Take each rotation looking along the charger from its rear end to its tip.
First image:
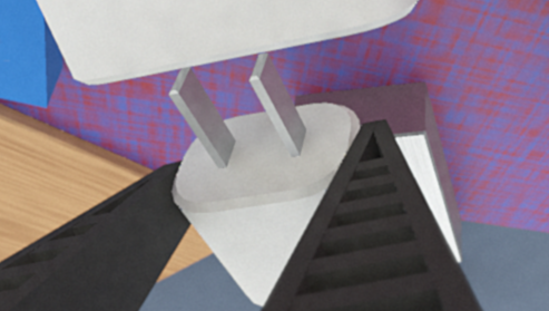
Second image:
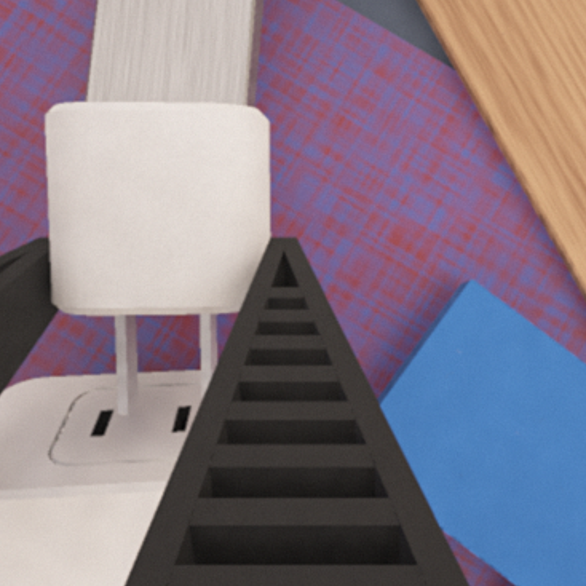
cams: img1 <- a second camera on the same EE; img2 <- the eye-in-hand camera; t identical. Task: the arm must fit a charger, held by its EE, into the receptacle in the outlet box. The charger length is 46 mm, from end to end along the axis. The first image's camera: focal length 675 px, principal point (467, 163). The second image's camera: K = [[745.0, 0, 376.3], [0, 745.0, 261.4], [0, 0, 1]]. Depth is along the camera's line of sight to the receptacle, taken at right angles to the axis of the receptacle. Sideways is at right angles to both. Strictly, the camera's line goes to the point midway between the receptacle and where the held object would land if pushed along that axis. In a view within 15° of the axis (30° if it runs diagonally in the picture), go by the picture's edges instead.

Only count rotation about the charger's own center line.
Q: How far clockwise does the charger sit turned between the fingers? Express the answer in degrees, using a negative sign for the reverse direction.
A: -4
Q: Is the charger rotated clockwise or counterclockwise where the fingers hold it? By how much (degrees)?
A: Counterclockwise, 4°
